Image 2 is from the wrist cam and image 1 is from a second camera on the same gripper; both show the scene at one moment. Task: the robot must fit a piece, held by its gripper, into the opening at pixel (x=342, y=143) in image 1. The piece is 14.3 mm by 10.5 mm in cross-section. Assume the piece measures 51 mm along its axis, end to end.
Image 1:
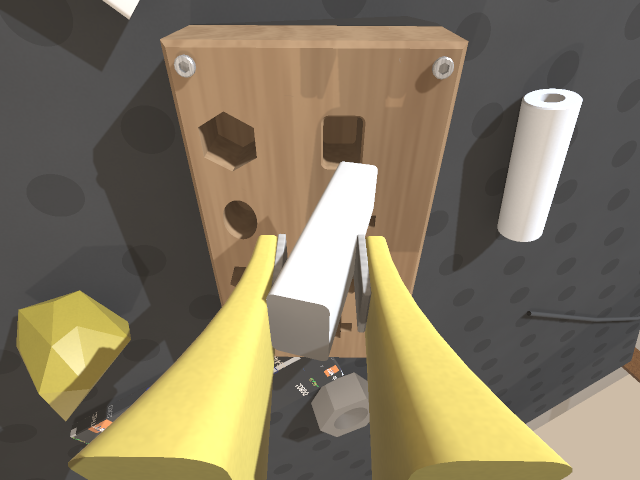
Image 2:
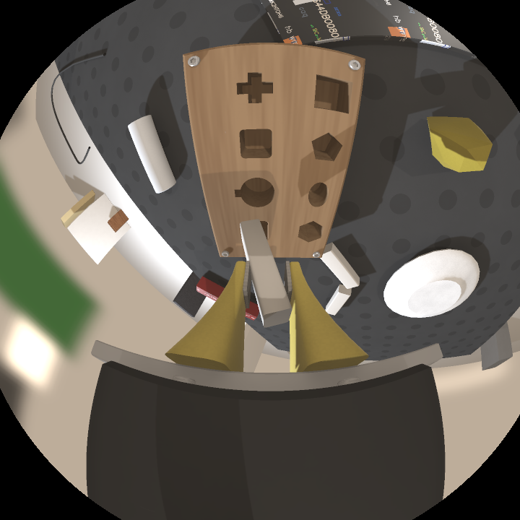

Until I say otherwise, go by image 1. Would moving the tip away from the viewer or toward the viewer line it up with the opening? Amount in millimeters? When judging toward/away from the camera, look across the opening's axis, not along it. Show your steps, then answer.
Image 1: tip at [356, 187], opening at [342, 143]
Image 2: tip at [250, 230], opening at [258, 231]
Let g be the gap along the axis, d the offset away from image 1's camera, and s the offset to the right in image 1
s ≈ 2.3 mm
In image 1 it looks 11.9 mm out along the axis: 0.39 g + 0.92 d - 0.03 s = 11.9
In image 2 it looks 0.0 mm out along the axis: 0.65 g - 0.73 d + 0.18 s = 0.0
Solving: g = 9.5 mm, d = 9.0 mm
Final answer: toward, 9.0 mm
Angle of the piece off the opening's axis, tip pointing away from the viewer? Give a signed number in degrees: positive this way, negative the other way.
3
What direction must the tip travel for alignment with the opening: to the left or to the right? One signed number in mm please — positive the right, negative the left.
-2.3
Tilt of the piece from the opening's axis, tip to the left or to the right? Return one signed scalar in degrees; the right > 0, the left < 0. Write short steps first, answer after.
Tip at [356, 187]
50 mm back along its center line: [299, 327]
If it were straight, that would be at [377, 337]
The difference has a component of 76.3 px to the left
At about 6.01 px/mm, that's 76.3 / 6.01 = 12.7 mm
Its back end leans asin(12.7 / 50) = 15° that way, so its tip points to the right
Final answer: 15
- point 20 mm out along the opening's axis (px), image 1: [345, 177]
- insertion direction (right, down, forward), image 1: [0.01, -0.61, 0.79]
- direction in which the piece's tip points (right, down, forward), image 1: [0.27, -0.58, 0.77]
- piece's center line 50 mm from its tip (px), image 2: [276, 317]
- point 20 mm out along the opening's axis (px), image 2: [257, 255]
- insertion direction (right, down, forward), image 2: [0.01, -0.78, 0.63]
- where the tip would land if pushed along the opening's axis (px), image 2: [251, 220]
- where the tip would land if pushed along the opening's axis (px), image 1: [354, 171]
